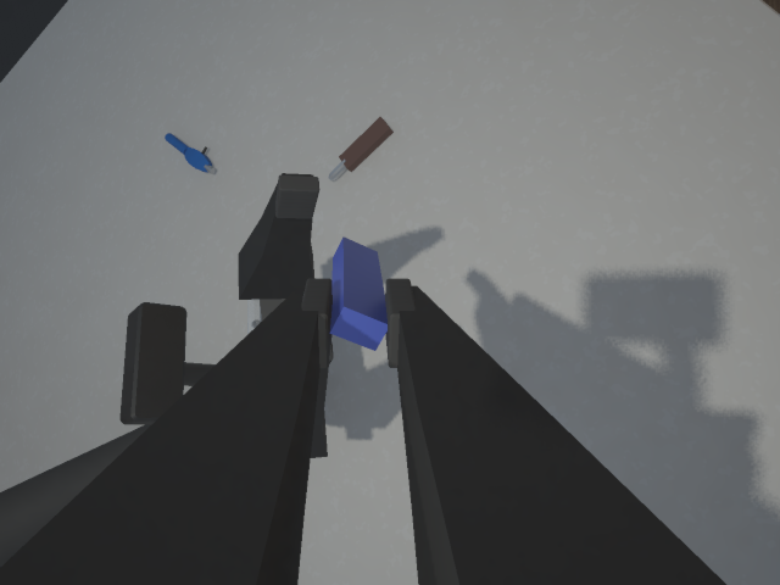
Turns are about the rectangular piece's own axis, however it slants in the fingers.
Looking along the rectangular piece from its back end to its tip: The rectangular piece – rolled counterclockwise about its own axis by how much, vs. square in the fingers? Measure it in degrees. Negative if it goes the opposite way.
-26
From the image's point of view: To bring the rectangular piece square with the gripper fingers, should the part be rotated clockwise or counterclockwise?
counterclockwise
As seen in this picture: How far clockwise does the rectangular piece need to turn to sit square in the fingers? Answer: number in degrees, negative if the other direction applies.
-26
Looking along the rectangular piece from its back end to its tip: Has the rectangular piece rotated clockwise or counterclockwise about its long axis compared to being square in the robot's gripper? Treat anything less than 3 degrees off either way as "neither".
clockwise
